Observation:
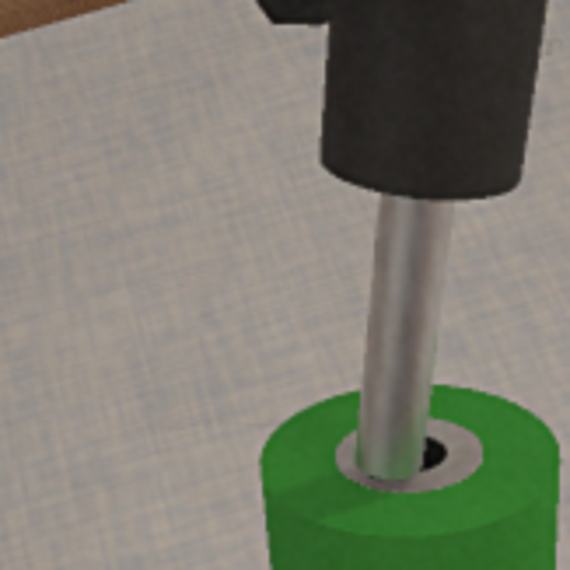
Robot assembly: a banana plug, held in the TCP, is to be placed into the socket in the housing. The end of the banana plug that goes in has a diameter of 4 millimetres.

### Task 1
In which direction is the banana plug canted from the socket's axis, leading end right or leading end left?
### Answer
Left
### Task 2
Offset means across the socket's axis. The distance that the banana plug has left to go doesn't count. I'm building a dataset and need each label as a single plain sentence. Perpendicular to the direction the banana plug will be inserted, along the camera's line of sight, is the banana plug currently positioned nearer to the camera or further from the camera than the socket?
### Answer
It is positioned nearer to the camera.
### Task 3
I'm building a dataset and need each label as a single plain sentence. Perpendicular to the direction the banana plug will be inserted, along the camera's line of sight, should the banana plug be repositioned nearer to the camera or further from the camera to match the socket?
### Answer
It should be repositioned further from the camera.
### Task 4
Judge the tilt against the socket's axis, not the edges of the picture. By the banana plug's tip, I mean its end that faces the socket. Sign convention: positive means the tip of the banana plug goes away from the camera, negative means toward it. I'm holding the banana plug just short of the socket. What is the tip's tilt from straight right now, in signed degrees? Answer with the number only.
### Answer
-2
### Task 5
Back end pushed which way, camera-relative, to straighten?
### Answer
Toward the camera.
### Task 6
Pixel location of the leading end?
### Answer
(387, 471)
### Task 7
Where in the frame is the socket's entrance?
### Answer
(409, 453)
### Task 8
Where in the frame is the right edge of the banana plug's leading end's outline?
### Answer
(410, 473)
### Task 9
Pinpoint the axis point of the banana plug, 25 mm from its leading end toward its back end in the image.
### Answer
(436, 23)
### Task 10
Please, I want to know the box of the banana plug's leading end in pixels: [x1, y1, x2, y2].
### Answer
[363, 460, 410, 483]
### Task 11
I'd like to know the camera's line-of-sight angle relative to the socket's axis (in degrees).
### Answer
60°
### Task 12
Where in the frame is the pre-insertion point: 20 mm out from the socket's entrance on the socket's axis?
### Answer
(399, 120)
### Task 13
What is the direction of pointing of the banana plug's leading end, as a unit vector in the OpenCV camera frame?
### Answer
[-0.09, 0.82, 0.57]
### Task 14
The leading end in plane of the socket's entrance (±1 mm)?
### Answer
Yes
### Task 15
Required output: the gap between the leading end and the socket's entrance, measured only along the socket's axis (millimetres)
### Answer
0 mm
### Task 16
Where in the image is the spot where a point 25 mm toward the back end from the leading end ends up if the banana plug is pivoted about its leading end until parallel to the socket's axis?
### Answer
(369, 26)
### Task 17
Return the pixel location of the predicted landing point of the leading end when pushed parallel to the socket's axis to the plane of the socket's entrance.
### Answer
(387, 476)
